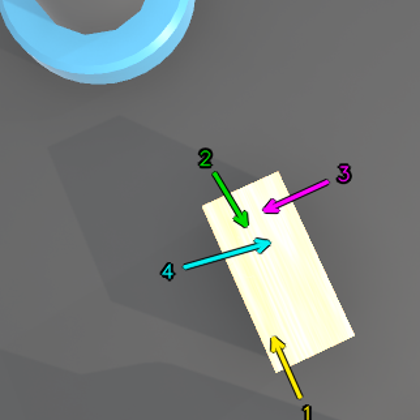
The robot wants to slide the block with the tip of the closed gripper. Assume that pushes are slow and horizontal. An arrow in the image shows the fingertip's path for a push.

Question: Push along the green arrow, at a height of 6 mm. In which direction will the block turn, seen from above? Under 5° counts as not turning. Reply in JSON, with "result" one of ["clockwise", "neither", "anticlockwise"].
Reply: {"result": "neither"}

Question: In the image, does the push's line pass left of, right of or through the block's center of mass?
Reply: Through it

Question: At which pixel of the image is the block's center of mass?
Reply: (277, 270)

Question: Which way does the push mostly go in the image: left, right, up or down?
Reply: down

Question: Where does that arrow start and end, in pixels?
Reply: From (214, 173) to (245, 224)
